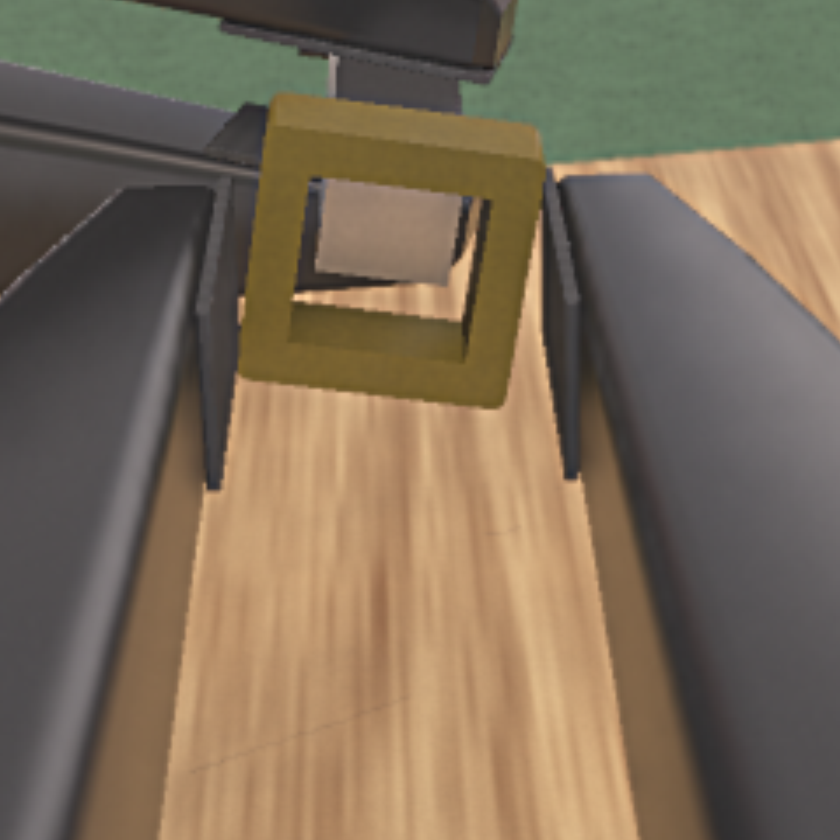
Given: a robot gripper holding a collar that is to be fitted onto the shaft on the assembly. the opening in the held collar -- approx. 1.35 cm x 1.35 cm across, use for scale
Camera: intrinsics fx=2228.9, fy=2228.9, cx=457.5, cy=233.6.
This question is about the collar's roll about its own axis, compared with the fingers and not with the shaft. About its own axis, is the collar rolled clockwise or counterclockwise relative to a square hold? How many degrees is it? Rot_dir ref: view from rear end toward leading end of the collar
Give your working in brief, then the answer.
Across its leading end, its midline runs from [255, 214] to [520, 248]
Square in the fingers, that would run from [255, 235] to [521, 228]
So it's rolled about 10° clockwise
Answer: clockwise, 10 degrees
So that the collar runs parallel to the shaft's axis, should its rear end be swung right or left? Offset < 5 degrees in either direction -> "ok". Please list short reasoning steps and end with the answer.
Leading end at [388, 231]
10 mm back along its center line: [388, 284]
If it were straight, that would be at [389, 284]
The difference has a component of 0.2 px left
At about 13.66 px/mm, that's 0.2 / 13.66 = 0.0 mm
Its rear end leans asin(0.0 / 10) = 0° that way
Answer: ok
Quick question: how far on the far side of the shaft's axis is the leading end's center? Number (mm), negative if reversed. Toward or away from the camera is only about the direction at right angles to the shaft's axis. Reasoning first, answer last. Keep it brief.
Leading end at [388, 231], shaft at [390, 217]
Gap along the axis ≈ 0.4 mm
Pushed straight on, it lands at [388, 229]
Its miss has a component of 12.2 px away from the camera
Scale that way ≈ 11.94 px/mm
Offset = 12.2 / 11.94 = 1.0 mm
Answer: 1.0
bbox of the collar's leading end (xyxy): [240, 89, 541, 366]
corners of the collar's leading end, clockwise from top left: [271, 89], [541, 124], [499, 366], [240, 335]
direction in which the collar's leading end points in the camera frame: [-0.03, -0.38, 0.92]
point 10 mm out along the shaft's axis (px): [391, 269]
